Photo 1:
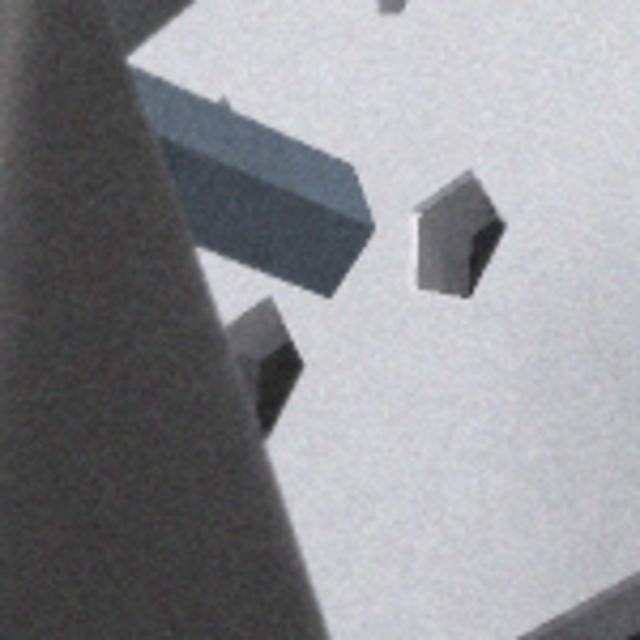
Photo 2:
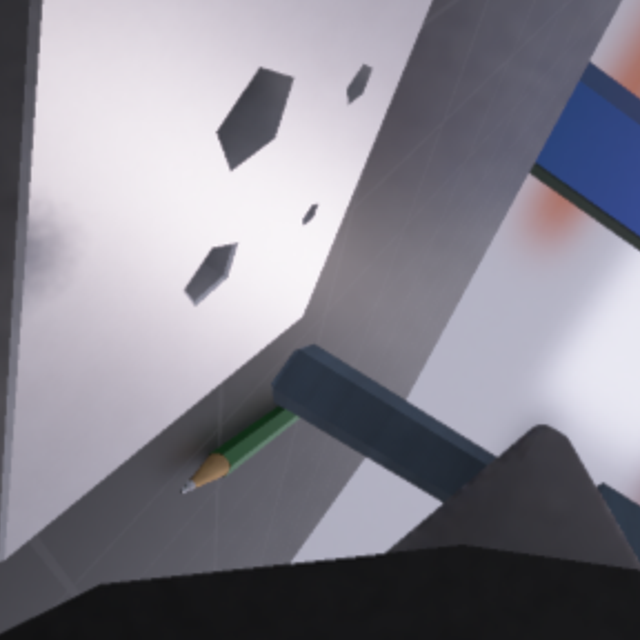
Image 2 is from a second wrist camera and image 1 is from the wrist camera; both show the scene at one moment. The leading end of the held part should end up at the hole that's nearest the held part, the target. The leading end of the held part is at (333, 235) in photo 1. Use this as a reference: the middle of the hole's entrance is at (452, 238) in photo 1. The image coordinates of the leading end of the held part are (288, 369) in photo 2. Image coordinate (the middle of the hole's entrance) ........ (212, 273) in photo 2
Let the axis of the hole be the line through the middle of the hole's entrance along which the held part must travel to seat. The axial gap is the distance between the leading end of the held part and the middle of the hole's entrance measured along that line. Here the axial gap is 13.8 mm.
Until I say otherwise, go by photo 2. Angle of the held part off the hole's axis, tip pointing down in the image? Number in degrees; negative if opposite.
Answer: 0.5
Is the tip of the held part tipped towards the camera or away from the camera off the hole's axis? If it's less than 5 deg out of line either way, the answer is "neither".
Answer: neither
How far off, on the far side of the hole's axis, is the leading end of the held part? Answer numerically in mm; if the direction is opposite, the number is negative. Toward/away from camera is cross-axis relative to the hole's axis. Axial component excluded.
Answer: -2.7
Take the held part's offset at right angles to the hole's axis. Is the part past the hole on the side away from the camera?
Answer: No
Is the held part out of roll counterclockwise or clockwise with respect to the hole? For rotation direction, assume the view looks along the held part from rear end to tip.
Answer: clockwise
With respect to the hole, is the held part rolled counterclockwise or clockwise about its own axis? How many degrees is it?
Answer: clockwise, 8.6 deg
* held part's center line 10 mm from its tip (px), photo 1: (210, 183)
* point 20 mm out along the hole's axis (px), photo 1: (232, 143)
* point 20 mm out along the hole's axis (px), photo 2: (361, 367)
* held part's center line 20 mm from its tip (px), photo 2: (438, 460)
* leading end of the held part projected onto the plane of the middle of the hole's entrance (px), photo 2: (178, 301)
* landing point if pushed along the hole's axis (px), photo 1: (484, 297)
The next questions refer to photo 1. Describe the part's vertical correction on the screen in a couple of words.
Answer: Move it up
